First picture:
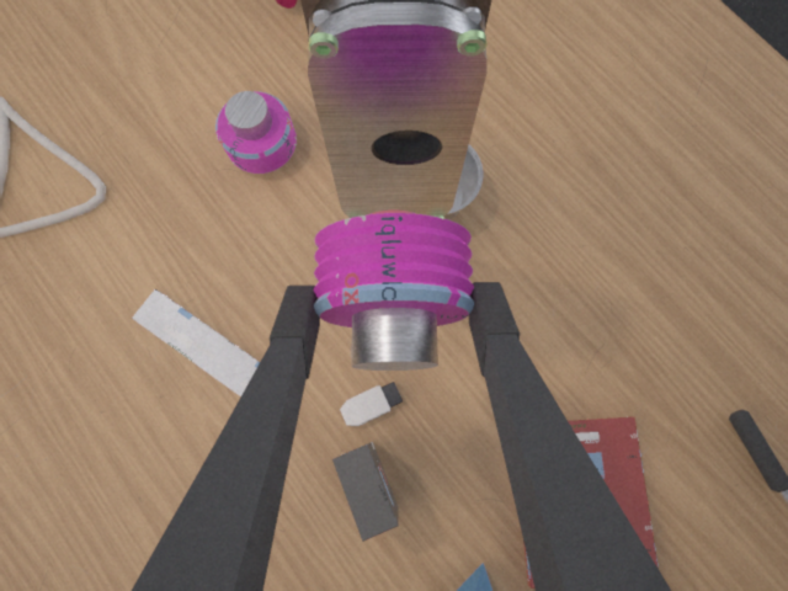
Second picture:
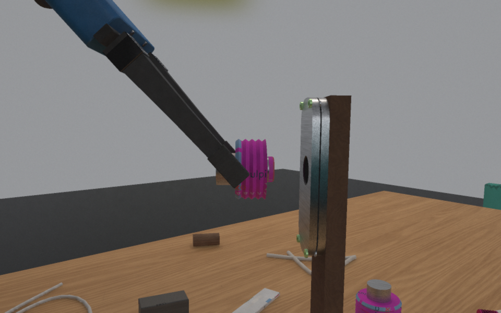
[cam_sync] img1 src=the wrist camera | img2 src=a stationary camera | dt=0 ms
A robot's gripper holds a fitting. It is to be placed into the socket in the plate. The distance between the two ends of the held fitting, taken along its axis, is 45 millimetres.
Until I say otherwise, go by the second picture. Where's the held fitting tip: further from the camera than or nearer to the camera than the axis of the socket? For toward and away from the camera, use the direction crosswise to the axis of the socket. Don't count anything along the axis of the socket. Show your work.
The second picture: tip at (273, 169), socket at (305, 170)
The first picture: tip at (392, 221), socket at (406, 148)
Let g be the gap along the axis, d the offset away from the second picture's camera, and s the offset downward in the second picture
s ≈ -0.9 mm
In the second picture it looks 25.4 mm out along the axis: 0.98 g + 0.19 d = 25.4
In the first picture it looks -4.9 mm across the axis (right is positive): -0.99 d + 0.1 s = -4.9
Solving: g = 25.0 mm, d = 4.9 mm
Final answer: Further

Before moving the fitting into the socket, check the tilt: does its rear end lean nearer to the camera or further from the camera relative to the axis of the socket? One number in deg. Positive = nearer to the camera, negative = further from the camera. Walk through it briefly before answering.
If it were straight, the fitting would be seen about 84° from end-on
It's seen about 84° from end-on
Its rear end leans 84 - 84 = 0°
Final answer: 0

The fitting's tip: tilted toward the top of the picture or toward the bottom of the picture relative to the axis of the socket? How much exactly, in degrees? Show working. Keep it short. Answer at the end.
Tip at (273, 169)
20 mm back along its center line: (248, 169)
If it were straight, that would be at (248, 169)
The difference has a component of 0.0 px toward the bottom of the picture
At about 1.27 px/mm, that's 0.0 / 1.27 = 0.0 mm
Its rear end leans asin(0.0 / 20) = 0° that way
Final answer: 0°
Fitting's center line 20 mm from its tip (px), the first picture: (393, 284)
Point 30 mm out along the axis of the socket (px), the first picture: (408, 237)
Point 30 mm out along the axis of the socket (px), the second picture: (267, 170)
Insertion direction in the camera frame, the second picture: [1.00, 0.01, 0.04]
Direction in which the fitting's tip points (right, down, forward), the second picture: [1.00, 0.01, 0.04]
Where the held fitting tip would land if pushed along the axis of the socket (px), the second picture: (304, 169)
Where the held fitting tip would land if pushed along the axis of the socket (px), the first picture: (391, 148)

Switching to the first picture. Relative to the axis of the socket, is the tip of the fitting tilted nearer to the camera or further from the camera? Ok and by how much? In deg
0°
